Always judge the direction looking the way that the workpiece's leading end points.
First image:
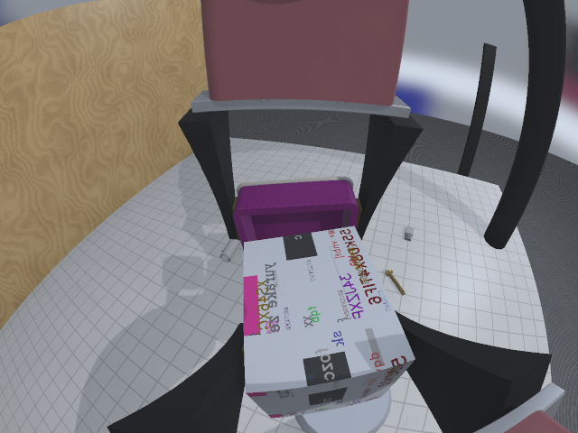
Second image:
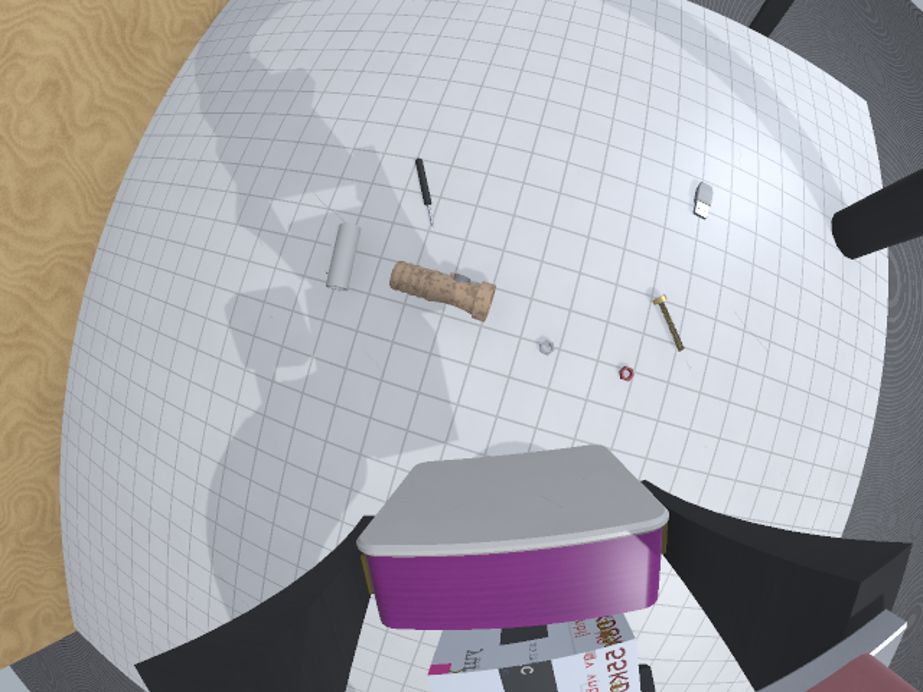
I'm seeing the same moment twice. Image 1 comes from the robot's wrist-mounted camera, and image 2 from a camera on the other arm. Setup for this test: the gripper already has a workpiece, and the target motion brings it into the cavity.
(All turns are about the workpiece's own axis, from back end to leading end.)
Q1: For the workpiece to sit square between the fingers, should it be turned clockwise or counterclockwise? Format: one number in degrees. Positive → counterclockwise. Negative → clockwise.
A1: 0
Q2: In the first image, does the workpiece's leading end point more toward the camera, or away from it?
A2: Away
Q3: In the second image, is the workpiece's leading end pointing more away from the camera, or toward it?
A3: Toward
